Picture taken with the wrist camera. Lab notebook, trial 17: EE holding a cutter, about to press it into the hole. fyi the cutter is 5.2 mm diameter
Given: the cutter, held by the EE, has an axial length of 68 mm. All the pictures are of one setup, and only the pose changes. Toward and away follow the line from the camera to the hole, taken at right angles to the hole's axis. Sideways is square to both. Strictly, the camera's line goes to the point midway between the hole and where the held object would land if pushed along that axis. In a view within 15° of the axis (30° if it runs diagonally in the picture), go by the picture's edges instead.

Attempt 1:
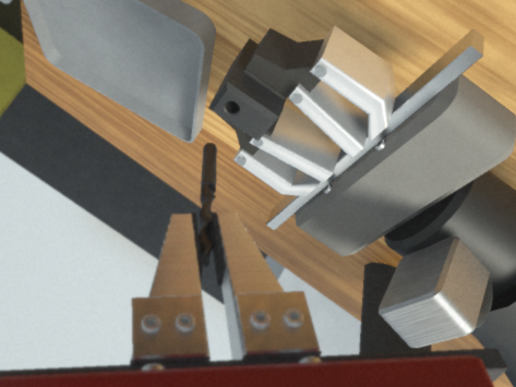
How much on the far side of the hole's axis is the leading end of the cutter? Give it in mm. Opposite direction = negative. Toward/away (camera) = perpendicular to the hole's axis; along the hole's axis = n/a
-2
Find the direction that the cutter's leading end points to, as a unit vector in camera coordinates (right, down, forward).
[0.08, -0.62, 0.78]

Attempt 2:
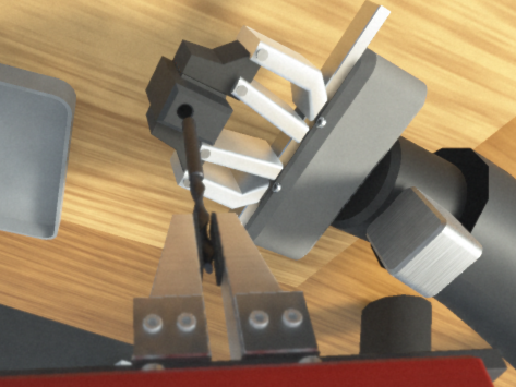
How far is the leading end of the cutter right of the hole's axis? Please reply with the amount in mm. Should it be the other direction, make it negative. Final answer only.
0
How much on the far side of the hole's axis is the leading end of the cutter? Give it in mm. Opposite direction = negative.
0
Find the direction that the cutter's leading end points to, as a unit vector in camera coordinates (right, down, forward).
[-0.06, -0.77, 0.63]
